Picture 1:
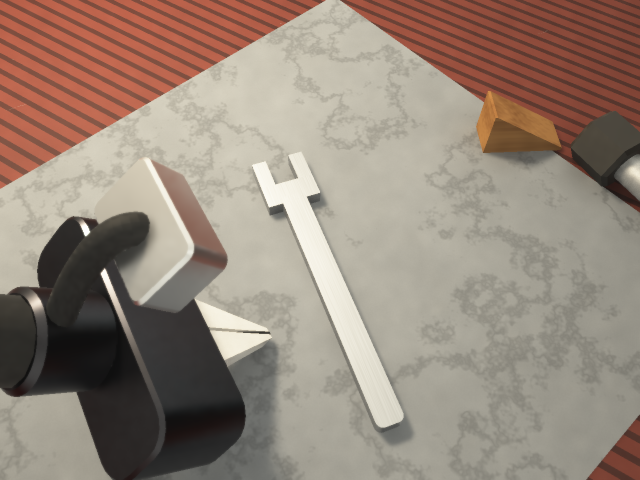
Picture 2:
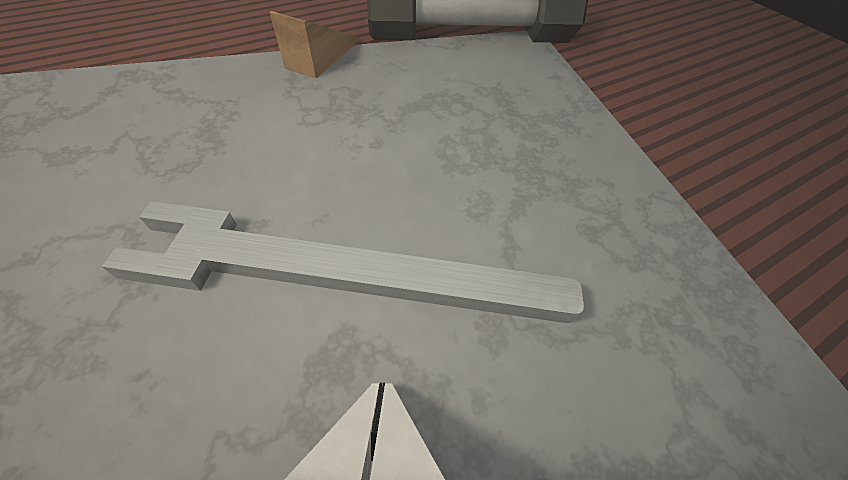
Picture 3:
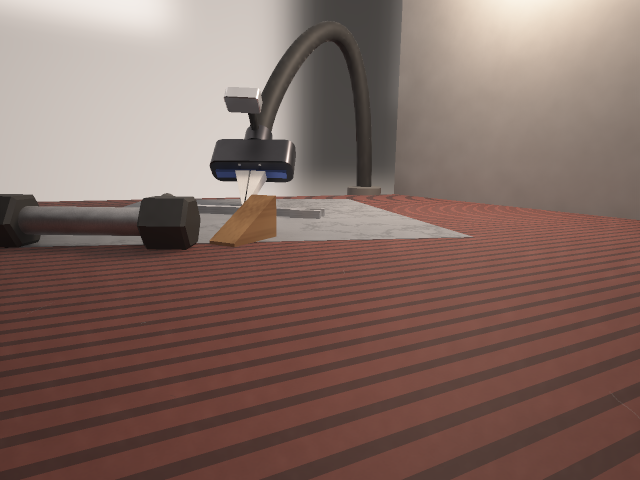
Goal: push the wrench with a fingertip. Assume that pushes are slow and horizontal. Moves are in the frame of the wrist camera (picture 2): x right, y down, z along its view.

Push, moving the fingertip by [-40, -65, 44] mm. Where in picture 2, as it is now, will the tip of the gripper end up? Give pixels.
[313, 232]

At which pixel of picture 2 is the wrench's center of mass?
[329, 266]

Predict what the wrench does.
It slides along with almost no turn.
